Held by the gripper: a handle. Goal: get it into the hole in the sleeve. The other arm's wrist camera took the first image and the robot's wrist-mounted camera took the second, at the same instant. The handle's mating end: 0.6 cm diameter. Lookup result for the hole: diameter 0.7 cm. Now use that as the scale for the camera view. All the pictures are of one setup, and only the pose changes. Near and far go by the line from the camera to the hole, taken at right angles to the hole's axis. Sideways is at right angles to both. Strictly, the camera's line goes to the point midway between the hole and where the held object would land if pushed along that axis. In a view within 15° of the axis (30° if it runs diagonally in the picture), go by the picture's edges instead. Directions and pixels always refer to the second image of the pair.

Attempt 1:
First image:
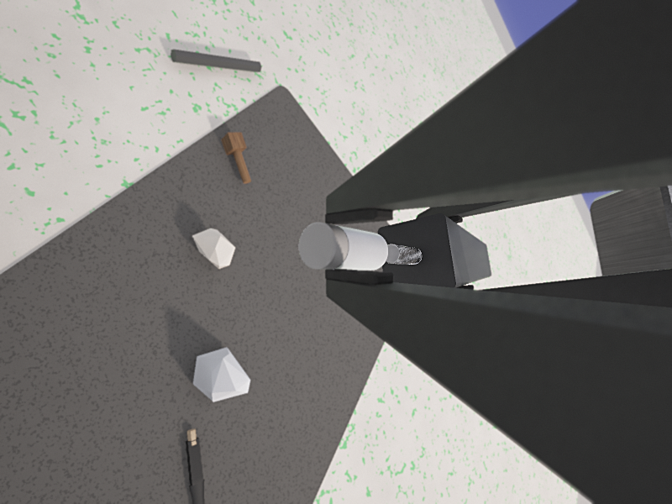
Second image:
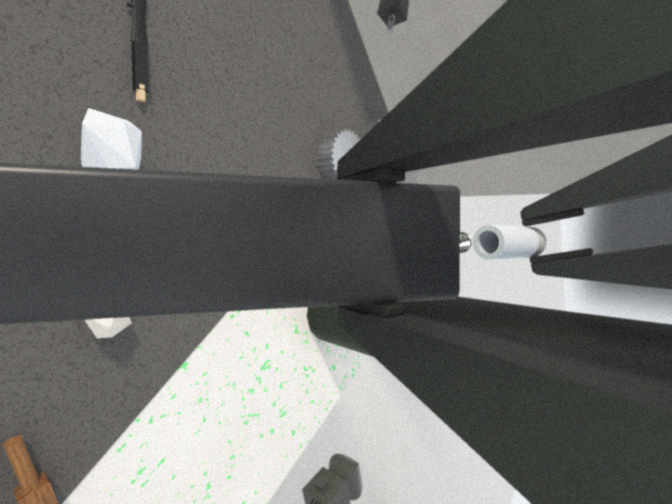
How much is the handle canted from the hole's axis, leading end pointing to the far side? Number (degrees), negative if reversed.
0.1
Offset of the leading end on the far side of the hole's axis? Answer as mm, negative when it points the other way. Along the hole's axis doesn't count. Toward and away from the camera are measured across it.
-0.1
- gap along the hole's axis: 12.0 mm

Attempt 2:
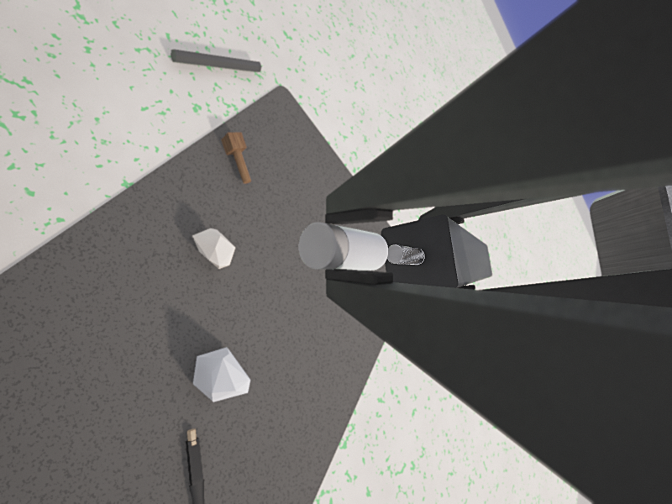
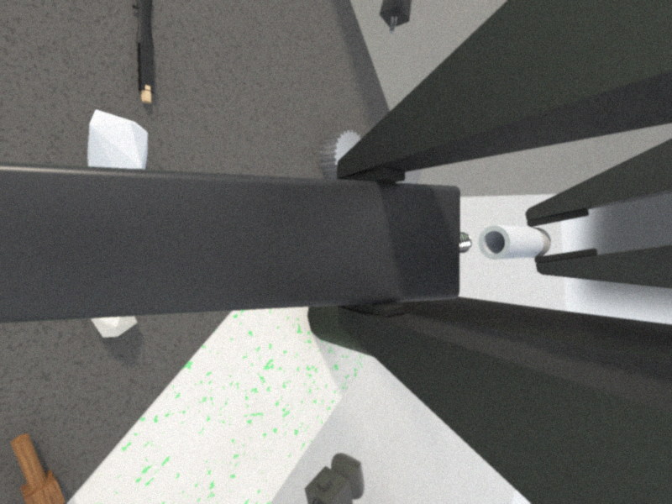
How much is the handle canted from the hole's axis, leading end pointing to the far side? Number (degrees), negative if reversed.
0.0
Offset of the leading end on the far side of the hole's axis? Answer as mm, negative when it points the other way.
0.0
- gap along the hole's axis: 14.8 mm

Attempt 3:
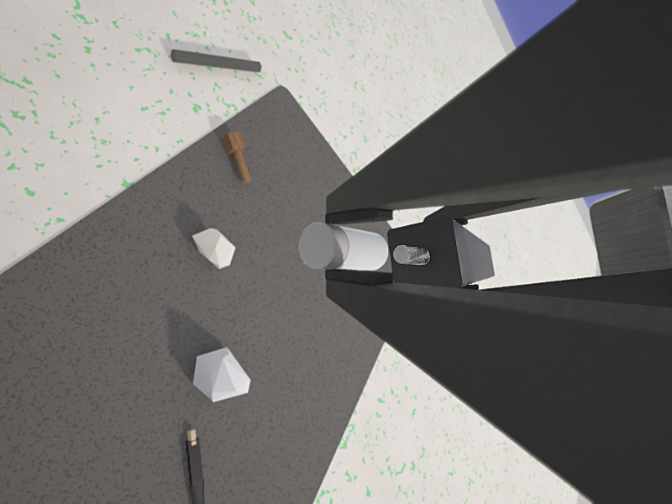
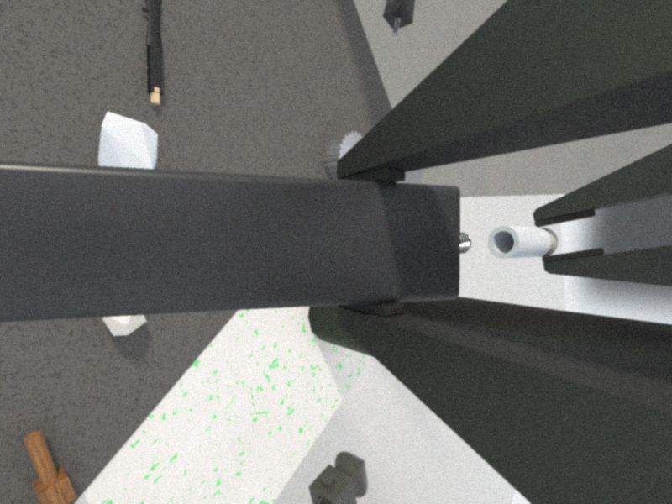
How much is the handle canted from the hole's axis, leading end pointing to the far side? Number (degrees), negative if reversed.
0.1
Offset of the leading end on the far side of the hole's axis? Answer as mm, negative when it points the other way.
0.0
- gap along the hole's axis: 19.9 mm

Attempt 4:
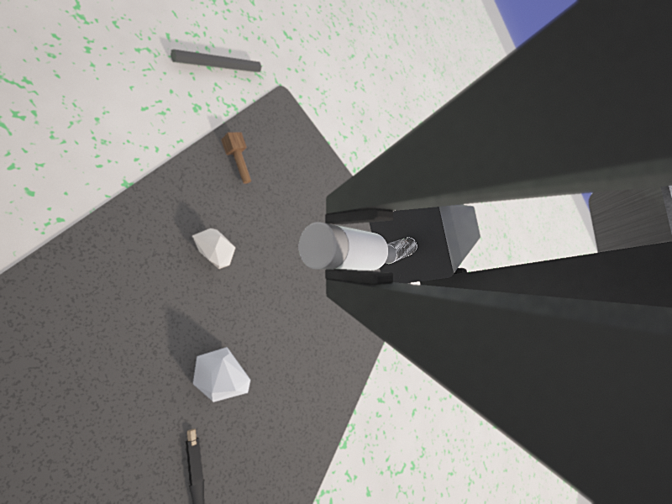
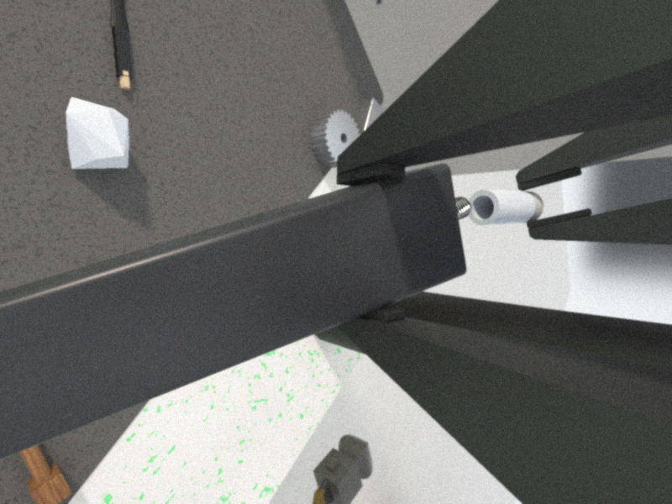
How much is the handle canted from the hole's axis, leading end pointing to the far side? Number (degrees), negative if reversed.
-0.2
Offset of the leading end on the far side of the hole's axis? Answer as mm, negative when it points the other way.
-0.2
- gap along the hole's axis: 9.4 mm

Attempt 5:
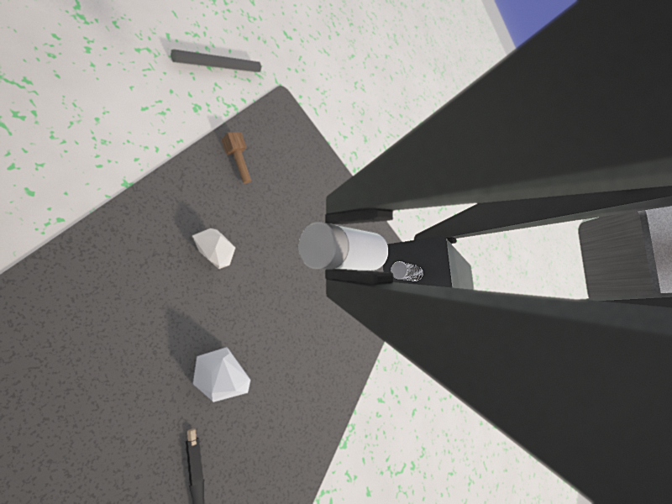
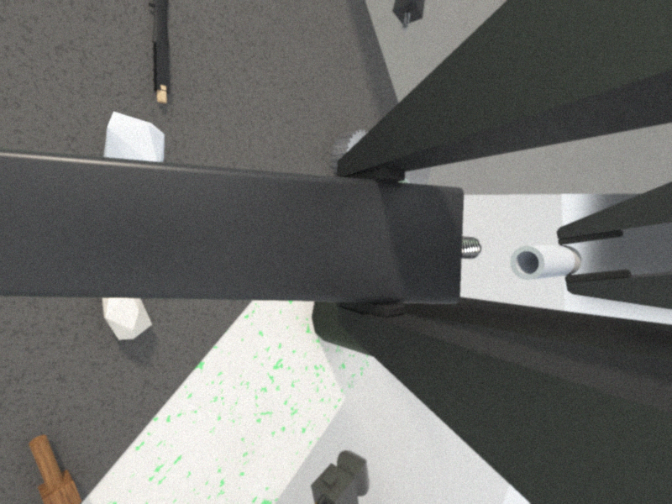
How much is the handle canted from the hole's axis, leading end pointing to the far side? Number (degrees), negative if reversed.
-5.2
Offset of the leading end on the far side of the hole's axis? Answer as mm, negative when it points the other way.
2.3
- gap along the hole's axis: 22.6 mm

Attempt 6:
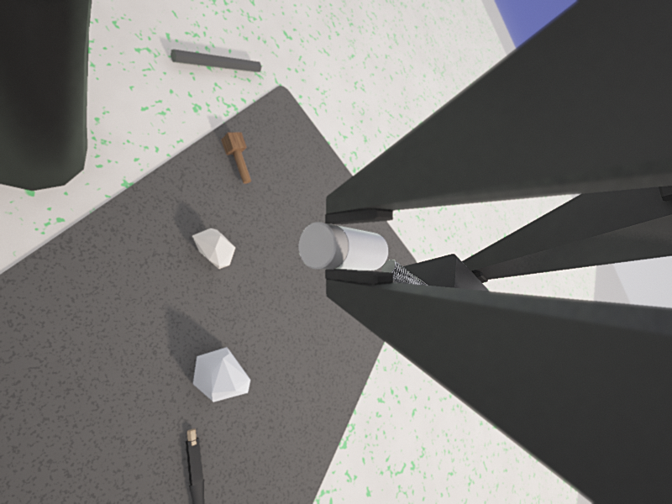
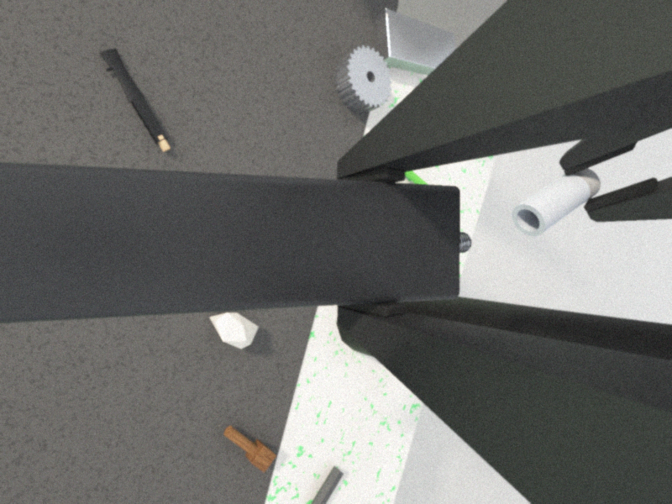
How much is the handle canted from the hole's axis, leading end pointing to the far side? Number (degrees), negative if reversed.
26.2
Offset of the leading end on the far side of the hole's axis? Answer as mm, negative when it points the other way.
2.7
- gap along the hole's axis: 19.2 mm
